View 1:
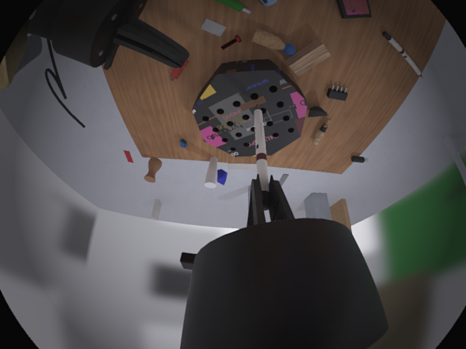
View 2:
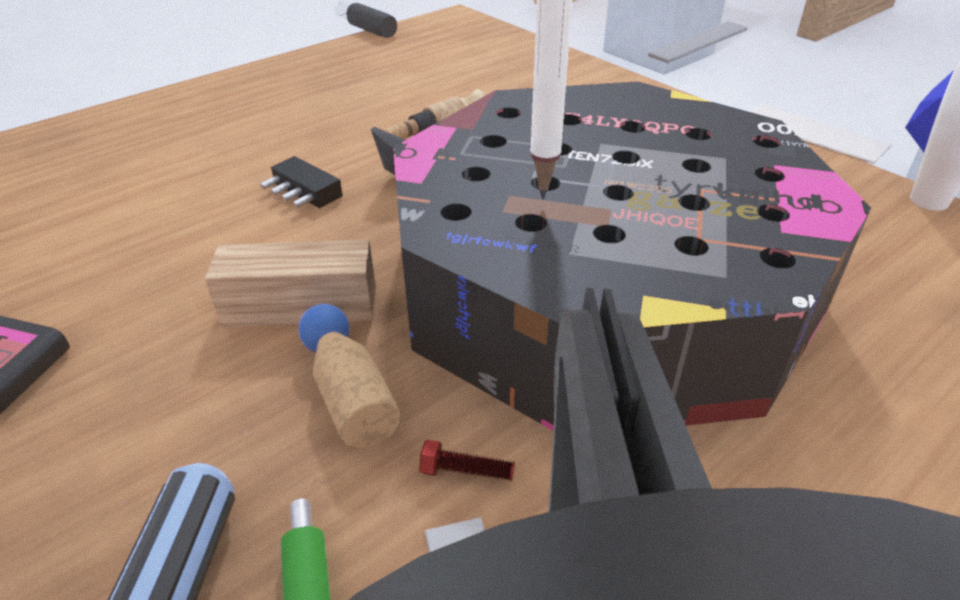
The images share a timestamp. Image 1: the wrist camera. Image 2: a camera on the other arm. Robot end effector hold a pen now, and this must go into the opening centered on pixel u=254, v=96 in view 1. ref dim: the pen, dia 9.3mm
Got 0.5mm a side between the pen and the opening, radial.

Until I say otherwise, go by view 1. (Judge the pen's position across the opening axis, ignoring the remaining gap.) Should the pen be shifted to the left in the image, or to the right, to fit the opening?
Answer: It should be shifted to the left.
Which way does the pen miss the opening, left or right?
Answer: right
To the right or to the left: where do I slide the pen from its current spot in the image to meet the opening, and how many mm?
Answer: To the left, 2 mm
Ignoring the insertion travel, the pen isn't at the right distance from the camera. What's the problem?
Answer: It's too far from the camera.
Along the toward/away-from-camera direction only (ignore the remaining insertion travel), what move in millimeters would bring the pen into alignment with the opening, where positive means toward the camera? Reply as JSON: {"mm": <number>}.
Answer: {"mm": 10}
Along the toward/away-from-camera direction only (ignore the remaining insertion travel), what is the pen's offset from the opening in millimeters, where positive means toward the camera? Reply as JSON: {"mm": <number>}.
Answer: {"mm": -10}
